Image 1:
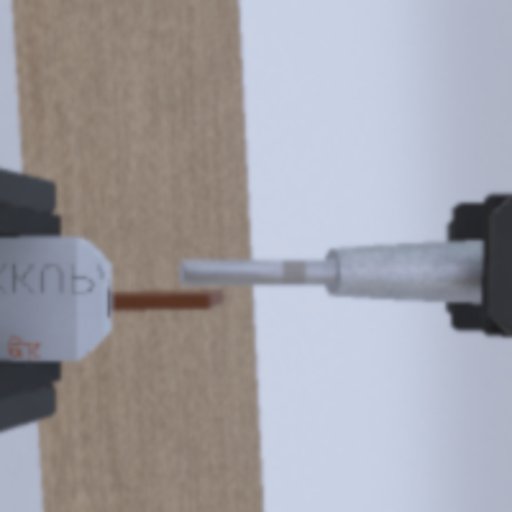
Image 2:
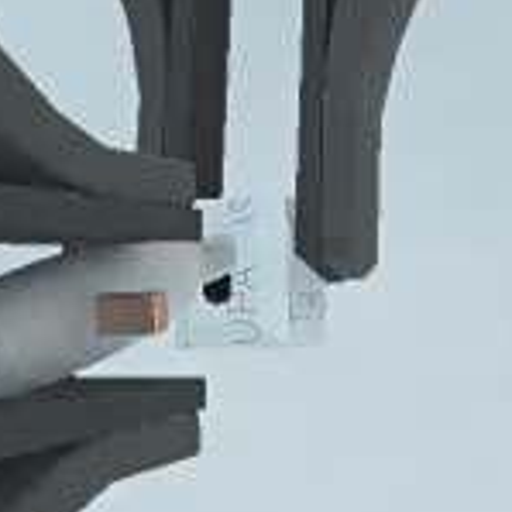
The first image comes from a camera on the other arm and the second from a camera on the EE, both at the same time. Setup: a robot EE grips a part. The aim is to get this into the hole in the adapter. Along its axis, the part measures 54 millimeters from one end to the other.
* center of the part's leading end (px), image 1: [181, 272]
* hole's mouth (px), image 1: [108, 303]
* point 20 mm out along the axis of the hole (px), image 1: [315, 304]
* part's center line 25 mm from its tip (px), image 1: [445, 271]
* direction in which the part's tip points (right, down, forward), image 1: [-1.00, 0.00, 0.06]
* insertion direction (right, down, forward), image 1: [-0.98, 0.00, 0.19]
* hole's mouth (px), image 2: [216, 283]
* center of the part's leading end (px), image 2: [224, 253]
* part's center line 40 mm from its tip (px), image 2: [50, 319]
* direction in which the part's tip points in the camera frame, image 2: [0.39, -0.12, 0.91]
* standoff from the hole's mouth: 7.3 mm
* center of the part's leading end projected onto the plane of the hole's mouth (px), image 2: [247, 254]
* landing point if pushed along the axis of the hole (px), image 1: [106, 272]
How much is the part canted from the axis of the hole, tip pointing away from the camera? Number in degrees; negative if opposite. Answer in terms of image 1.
-7
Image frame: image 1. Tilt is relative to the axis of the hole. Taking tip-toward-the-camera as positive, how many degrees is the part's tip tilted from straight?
7 degrees
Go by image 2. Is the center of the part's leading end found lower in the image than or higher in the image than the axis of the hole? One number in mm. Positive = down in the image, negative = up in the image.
-2.8
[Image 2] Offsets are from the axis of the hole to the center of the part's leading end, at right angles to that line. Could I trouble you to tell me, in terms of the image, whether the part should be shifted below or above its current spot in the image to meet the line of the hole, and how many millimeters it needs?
Below, 2.8 mm
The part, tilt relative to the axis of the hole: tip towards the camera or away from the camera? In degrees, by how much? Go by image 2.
0°
